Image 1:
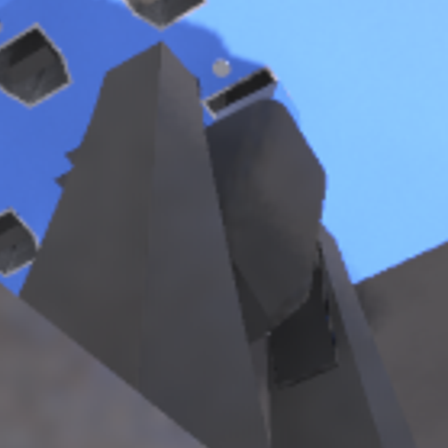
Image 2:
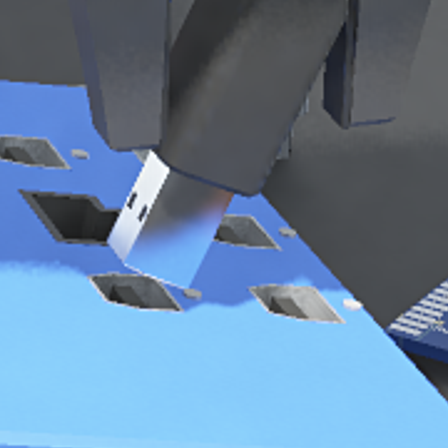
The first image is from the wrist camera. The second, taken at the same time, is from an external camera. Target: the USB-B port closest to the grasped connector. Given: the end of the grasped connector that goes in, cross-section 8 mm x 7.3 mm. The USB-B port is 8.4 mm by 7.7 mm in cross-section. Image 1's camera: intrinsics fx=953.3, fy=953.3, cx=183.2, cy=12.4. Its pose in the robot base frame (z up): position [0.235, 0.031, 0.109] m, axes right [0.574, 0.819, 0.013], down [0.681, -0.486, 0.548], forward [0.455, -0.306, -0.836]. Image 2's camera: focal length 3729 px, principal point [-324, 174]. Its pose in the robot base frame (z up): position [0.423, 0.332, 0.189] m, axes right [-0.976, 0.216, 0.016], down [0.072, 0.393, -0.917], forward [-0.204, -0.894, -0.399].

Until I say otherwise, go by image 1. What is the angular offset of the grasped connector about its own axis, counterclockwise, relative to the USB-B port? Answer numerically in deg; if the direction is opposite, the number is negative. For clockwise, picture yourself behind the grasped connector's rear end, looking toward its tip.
-1
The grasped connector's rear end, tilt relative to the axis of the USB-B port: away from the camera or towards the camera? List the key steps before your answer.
Tip at [265, 122]
20 mm back along its center line: [237, 199]
If it were straight, that would be at [265, 238]
The difference has a component of 33.8 px towards the camera
At about 8.75 px/mm, that's 33.8 / 8.75 = 3.9 mm
Its rear end leans asin(3.9 / 20) = 11° that way, so its tip points away from the camera
Final answer: towards
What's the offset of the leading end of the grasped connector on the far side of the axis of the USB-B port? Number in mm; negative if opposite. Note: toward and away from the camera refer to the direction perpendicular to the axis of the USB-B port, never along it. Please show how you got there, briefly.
Image 1: tip at [265, 122], USB-B port at [253, 109]
Image 2: tip at [144, 264], USB-B port at [133, 291]
Let g be the gap along the axis, d the offset away from image 1's camera, and s the offset to the right in image 1
s ≈ 1.3 mm
In image 1 it looks 1.4 mm out along the axis: 0.52 g + 0.85 d - 0.01 s = 1.4
In image 2 it looks 3.0 mm out along the axis: 0.93 g + 0.06 d - 0.36 s = 3.0
Solving: g = 3.8 mm, d = -0.6 mm
Final answer: -0.6
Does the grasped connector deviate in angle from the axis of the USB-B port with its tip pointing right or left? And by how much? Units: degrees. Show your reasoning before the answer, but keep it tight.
Tip at [265, 122]
20 mm back along its center line: [237, 199]
If it were straight, that would be at [265, 238]
The difference has a component of 28.0 px left
At about 10.87 px/mm, that's 28.0 / 10.87 = 2.6 mm
Its rear end leans asin(2.6 / 20) = 7° that way, so its tip points right
Final answer: right, 7°
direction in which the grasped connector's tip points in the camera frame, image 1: [0.21, -0.25, 0.95]
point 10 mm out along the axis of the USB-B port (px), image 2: [153, 204]
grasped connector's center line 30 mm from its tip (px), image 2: [269, 8]
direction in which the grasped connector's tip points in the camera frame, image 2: [-0.39, 0.88, 0.29]
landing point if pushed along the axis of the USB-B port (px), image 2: [136, 297]
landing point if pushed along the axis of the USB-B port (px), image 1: [265, 104]
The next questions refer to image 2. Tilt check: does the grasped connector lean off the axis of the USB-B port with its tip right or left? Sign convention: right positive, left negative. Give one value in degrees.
-12
